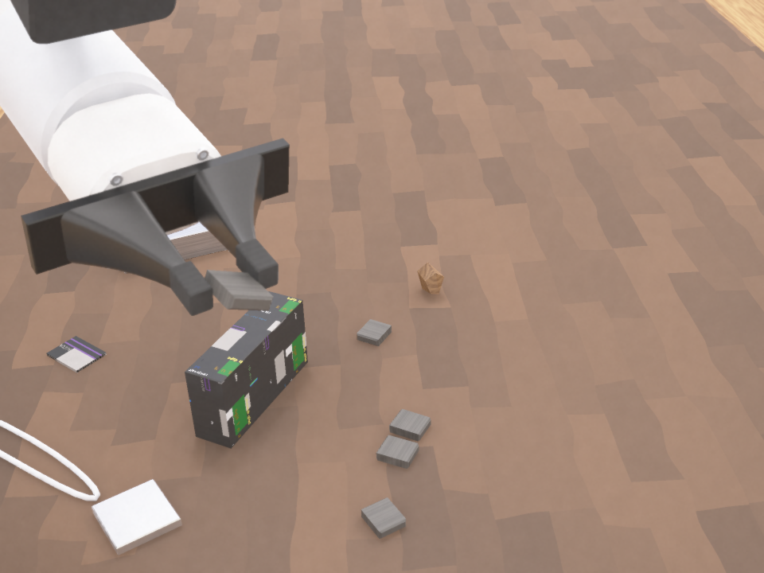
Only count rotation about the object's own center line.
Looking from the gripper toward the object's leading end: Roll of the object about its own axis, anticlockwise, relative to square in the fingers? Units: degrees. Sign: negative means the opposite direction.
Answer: +25

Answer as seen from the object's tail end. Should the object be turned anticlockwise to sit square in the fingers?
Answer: no
